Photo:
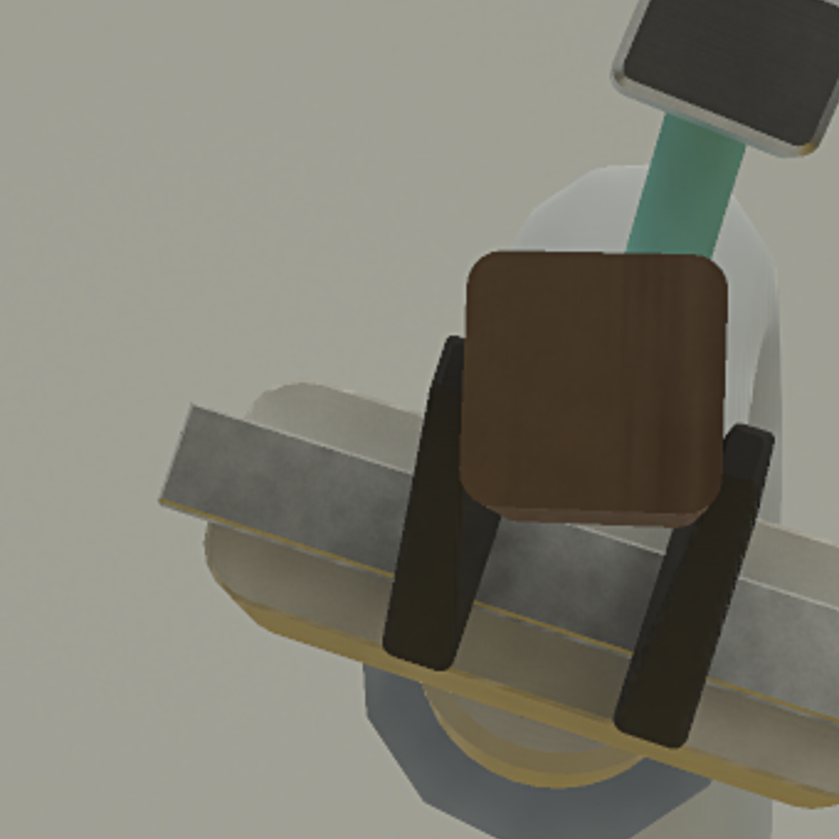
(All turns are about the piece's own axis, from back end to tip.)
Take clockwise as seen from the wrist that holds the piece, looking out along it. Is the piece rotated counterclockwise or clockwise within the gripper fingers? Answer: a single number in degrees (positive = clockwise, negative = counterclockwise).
15.6
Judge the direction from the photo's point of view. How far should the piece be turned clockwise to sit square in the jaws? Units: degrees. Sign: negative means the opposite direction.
15.6
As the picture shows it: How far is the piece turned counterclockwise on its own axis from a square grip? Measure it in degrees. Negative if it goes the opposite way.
15.6
